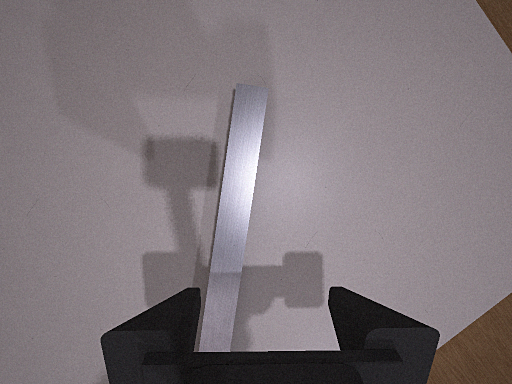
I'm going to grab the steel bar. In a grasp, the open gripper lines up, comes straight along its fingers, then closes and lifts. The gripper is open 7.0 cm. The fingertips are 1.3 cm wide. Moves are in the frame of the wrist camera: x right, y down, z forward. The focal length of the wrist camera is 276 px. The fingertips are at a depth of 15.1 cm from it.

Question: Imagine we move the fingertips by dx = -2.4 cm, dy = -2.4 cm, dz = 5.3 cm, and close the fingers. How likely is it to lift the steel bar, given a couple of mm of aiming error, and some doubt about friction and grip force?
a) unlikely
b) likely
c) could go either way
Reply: c

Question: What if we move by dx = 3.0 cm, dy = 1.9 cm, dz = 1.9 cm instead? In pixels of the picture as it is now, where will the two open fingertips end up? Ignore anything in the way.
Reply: (256, 316) and (369, 315)

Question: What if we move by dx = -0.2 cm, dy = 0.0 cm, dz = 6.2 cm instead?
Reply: (214, 266) and (304, 266)

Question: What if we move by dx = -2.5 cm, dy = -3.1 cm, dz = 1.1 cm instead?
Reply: (161, 237) and (281, 237)
